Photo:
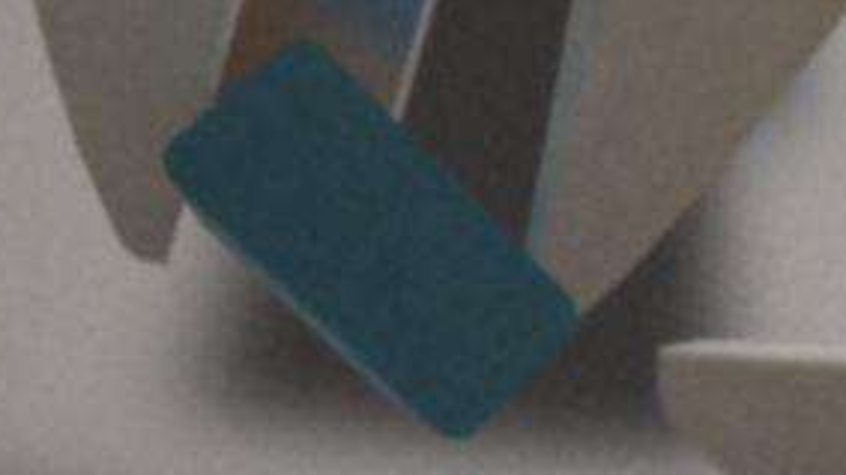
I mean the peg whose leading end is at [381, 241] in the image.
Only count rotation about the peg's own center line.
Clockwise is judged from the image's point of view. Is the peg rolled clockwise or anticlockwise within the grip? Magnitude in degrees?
32° clockwise

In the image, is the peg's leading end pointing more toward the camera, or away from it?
Toward

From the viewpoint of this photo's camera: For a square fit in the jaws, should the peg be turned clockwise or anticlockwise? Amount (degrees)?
32° anticlockwise

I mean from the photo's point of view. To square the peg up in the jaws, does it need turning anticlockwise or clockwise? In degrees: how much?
32° anticlockwise

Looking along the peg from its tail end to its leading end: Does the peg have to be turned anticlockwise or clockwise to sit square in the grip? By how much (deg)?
32° clockwise
